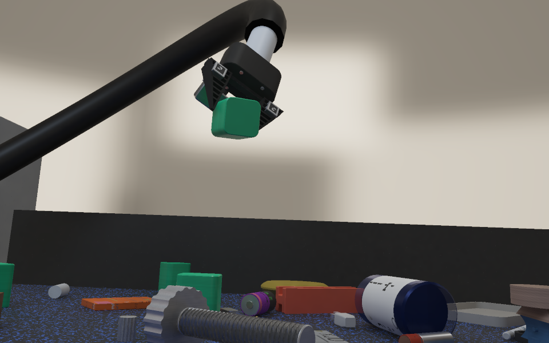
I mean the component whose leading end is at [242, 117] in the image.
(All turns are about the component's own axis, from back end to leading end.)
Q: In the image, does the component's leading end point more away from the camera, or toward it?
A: toward

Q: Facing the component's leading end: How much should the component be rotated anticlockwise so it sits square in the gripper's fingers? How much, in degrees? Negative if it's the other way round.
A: -26
